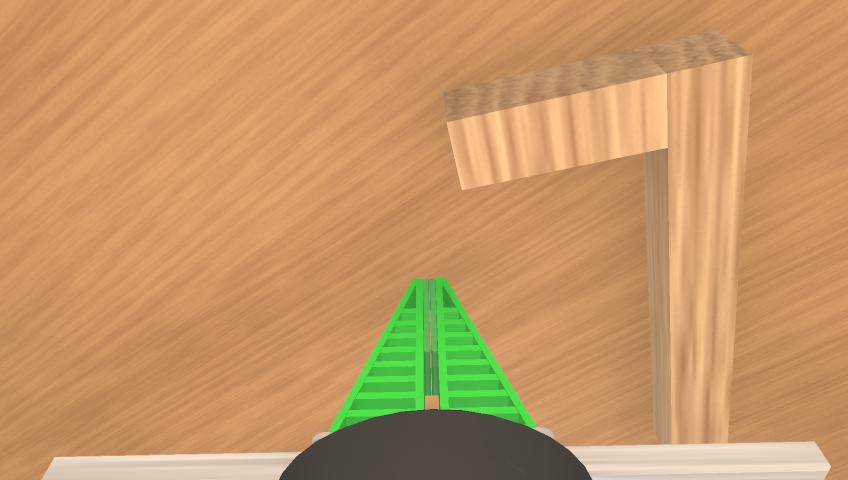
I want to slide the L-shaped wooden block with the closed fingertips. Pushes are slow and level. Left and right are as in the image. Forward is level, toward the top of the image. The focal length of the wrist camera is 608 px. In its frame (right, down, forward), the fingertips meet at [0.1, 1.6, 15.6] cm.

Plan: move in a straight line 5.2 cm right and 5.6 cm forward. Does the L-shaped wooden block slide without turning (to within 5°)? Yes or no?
No
